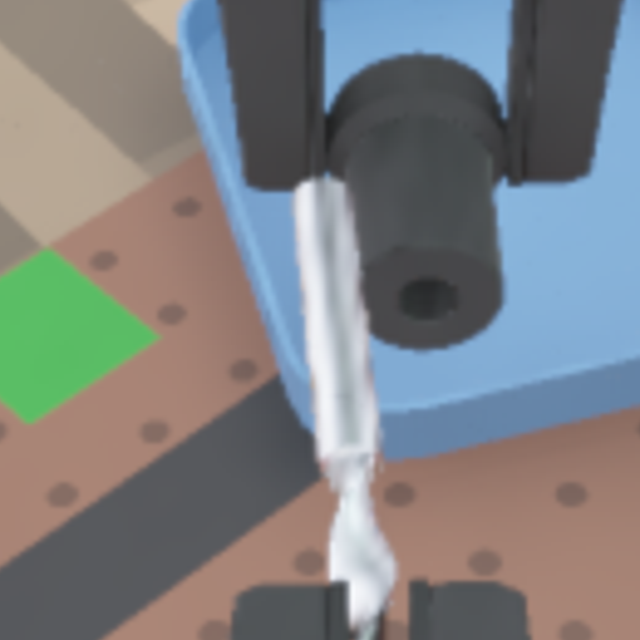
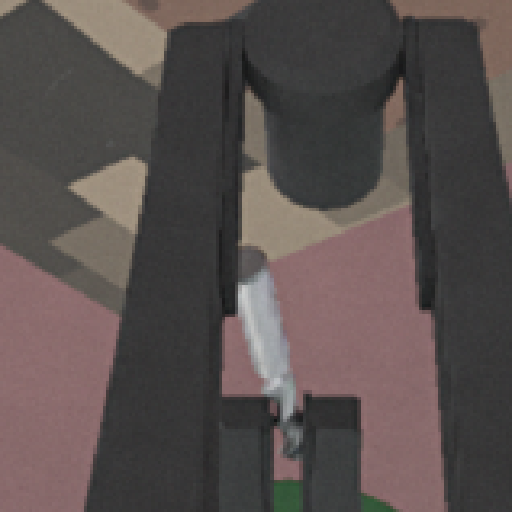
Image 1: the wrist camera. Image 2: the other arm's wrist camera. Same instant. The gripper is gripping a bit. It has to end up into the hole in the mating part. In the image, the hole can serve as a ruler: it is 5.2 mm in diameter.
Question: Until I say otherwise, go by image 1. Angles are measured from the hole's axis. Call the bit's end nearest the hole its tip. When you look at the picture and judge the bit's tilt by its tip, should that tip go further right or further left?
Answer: The tip should go further right.
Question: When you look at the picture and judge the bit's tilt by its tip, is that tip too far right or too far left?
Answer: The tip is too far left.
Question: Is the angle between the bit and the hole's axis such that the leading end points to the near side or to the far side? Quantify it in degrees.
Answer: 5 degrees to the near side
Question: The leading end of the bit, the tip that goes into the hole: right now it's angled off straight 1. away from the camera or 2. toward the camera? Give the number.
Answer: 2
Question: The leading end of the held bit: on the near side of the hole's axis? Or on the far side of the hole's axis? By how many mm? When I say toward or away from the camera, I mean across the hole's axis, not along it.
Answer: 13 mm to the near side
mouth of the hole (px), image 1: (427, 300)
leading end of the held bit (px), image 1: (321, 194)
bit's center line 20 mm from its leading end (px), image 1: (343, 394)
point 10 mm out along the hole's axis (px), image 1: (434, 388)
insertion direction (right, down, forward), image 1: [-0.03, -0.81, 0.59]
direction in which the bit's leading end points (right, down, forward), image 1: [-0.09, -0.85, 0.53]
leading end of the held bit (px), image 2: (246, 262)
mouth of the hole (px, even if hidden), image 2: (325, 164)
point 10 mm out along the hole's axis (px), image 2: (326, 213)
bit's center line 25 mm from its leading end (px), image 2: (270, 356)
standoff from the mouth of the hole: 0 mm
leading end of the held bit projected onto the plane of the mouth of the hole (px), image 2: (246, 260)
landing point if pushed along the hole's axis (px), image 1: (321, 192)
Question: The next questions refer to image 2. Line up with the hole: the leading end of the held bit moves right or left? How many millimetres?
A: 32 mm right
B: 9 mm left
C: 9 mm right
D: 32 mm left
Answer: C
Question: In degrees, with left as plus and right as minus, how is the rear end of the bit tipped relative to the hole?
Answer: -4°
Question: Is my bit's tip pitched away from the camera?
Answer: No.
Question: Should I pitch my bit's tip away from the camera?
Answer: Yes.
